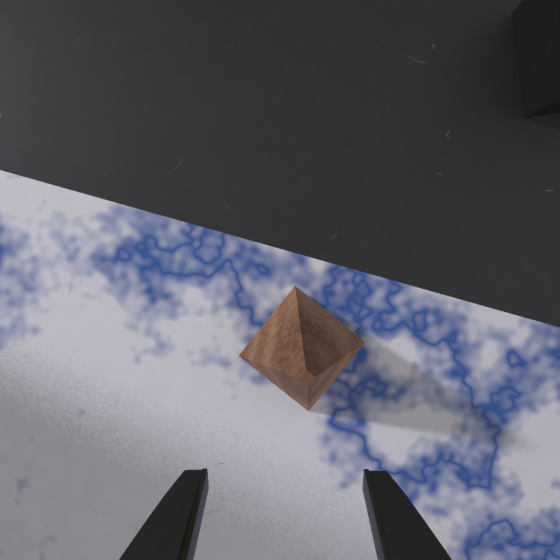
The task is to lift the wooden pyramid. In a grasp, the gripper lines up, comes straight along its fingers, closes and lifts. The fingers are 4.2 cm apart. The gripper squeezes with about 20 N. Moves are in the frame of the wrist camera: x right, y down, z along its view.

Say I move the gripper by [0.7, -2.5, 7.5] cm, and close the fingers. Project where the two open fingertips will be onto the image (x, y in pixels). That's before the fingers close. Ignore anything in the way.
[252, 346] and [348, 346]

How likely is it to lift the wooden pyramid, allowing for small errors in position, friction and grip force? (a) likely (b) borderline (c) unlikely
c
